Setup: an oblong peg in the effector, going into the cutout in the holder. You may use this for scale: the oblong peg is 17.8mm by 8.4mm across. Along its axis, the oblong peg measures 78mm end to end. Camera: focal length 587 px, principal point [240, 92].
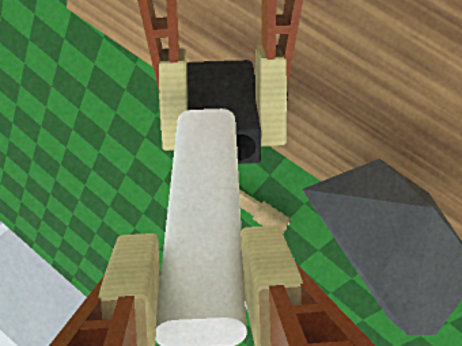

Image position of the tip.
[206, 121]
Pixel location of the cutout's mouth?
[225, 148]
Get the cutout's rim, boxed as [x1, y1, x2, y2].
[194, 134, 255, 162]
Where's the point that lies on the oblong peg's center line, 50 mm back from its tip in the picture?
[203, 233]
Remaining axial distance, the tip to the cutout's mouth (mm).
2.6 mm
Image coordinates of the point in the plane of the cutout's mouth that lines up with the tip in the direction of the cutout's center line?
[206, 116]
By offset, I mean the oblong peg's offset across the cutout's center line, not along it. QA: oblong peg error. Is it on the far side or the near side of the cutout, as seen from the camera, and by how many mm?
Near side, 13.2 mm
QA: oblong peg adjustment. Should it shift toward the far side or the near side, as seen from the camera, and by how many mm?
Far side, 13.2 mm
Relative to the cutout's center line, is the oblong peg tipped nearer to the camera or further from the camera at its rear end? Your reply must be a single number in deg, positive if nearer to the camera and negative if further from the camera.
3
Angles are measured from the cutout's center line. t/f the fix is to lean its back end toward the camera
false
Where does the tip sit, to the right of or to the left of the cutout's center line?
Left
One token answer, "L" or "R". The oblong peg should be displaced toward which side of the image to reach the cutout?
R
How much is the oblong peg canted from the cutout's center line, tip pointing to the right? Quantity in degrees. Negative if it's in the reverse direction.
2
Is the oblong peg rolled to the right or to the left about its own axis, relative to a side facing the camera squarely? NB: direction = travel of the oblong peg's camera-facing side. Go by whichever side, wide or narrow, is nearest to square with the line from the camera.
Left
